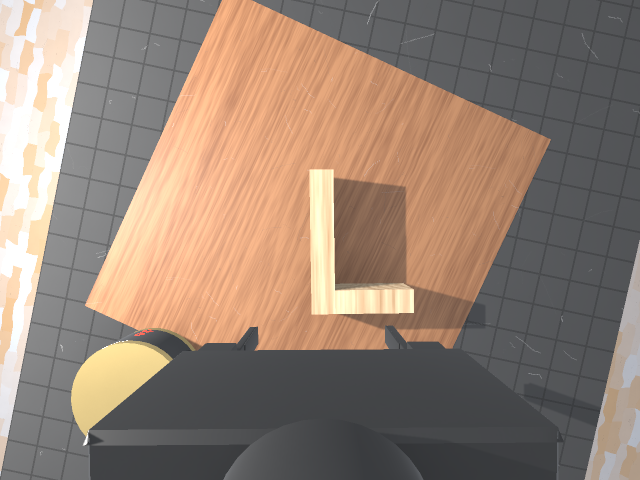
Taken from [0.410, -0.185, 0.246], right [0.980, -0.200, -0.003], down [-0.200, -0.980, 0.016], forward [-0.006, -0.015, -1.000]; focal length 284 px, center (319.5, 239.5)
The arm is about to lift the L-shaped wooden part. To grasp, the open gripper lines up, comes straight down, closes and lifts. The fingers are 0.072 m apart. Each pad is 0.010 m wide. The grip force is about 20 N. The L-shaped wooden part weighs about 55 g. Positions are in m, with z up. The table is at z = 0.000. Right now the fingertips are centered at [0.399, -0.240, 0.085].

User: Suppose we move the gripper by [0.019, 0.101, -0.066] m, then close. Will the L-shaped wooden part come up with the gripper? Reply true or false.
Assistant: true
